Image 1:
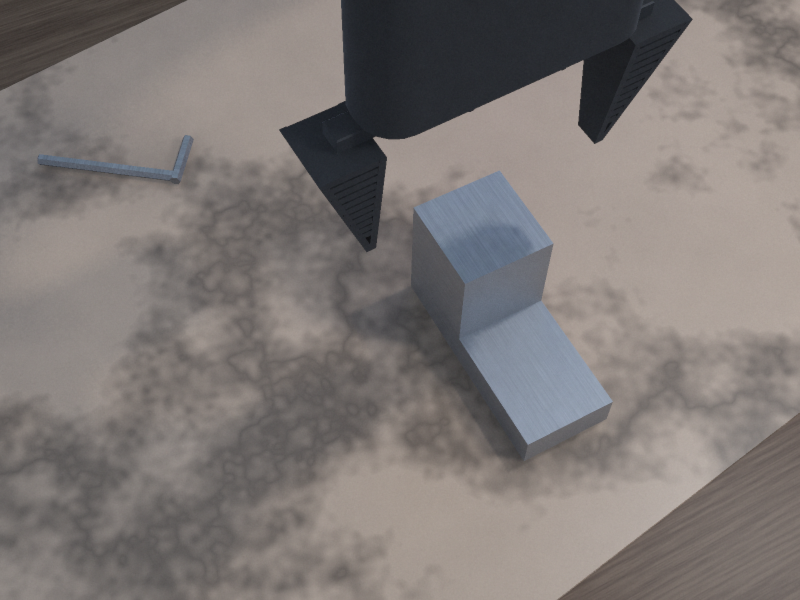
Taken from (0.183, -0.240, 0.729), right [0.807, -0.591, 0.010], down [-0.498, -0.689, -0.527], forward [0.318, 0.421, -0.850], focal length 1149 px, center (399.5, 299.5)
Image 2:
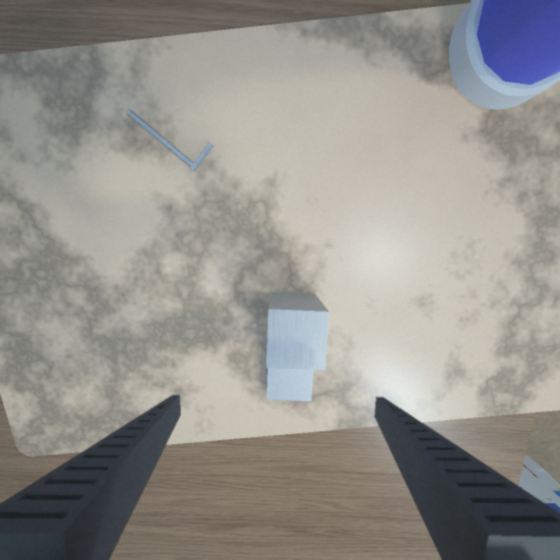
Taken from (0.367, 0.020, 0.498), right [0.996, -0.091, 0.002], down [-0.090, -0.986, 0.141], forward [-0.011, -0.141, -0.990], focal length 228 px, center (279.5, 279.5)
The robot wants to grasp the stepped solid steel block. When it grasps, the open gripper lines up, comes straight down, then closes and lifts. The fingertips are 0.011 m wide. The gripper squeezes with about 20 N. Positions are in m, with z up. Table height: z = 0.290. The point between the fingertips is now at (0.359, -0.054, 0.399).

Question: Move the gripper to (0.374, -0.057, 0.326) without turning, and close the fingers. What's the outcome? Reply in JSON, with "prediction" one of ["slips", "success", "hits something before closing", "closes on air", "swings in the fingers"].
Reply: {"prediction": "success"}

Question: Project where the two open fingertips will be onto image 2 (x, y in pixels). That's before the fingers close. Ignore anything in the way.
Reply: (239, 343) and (356, 344)
